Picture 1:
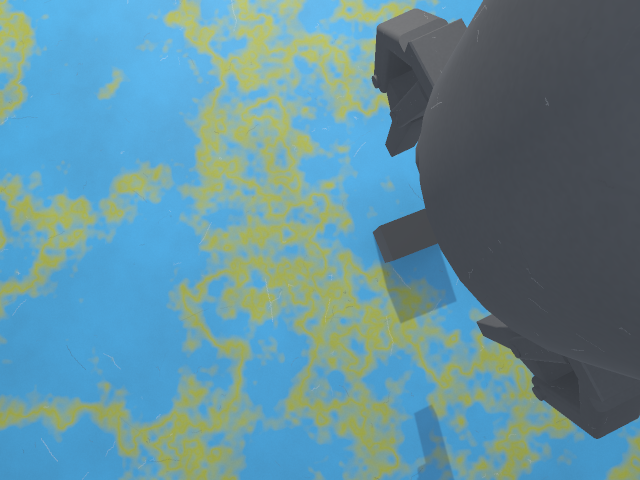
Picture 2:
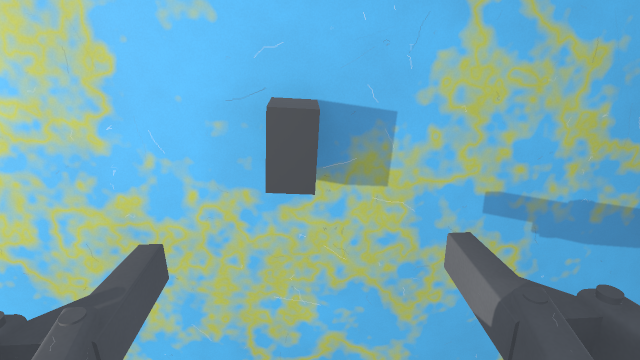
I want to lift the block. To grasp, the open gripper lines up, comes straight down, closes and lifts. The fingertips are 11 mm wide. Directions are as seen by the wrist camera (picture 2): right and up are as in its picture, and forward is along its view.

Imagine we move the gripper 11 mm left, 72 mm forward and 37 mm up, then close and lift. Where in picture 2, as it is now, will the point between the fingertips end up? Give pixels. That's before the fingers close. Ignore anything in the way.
(289, 146)

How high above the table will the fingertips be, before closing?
20 mm

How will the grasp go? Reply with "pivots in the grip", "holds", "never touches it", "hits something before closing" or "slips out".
holds
